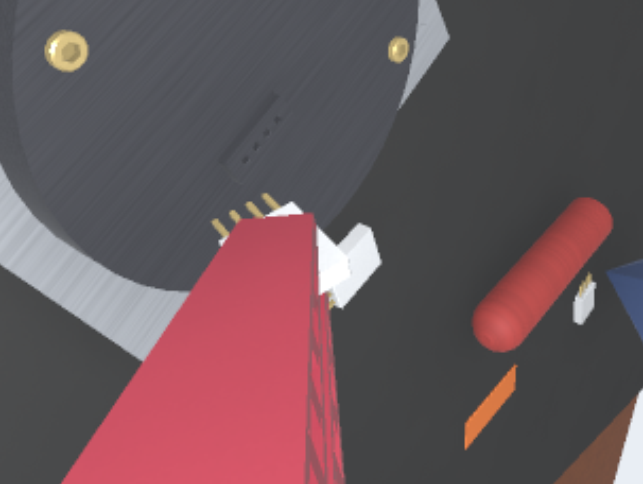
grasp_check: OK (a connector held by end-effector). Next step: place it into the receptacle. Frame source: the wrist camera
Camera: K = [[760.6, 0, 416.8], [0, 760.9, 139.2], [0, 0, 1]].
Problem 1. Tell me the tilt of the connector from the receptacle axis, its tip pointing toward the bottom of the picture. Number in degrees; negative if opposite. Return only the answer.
-15

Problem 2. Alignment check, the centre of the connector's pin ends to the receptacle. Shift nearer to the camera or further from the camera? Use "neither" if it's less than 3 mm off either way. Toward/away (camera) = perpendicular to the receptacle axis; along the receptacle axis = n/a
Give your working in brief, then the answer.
Tip at (240, 208), receptacle at (262, 140)
Gap along the axis ≈ 5.6 mm
Pushed straight in, it lands at (220, 199)
Its miss has a component of 13.7 px nearer to the camera
Scale that way ≈ 3.58 px/mm
Offset = 13.7 / 3.58 = 3.8 mm
Answer: Further

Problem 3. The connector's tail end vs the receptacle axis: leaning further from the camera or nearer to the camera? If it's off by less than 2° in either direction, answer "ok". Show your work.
Tip at (240, 208)
10 mm back along its center line: (265, 237)
If it were straight, that would be at (278, 226)
The difference has a component of 4.7 px nearer to the camera
At about 3.56 px/mm, that's 4.7 / 3.56 = 1.3 mm
Its tail end leans asin(1.3 / 10) = 7° that way, so its tip points further from the camera
Answer: Nearer

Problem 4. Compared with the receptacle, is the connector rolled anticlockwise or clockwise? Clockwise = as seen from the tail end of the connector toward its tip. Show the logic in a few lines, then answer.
Across its tip, its midline runs from (212, 223) to (267, 194)
Matched to the receptacle, that would run from (215, 229) to (264, 188)
So it's rolled about 18° clockwise
Answer: Clockwise

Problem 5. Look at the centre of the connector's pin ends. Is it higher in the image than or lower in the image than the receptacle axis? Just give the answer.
Lower

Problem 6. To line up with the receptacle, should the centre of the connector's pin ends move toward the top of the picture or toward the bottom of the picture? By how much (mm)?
Up, 13.7 mm
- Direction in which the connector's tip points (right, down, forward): [-0.61, -0.45, 0.65]
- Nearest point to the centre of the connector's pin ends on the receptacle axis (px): (282, 147)
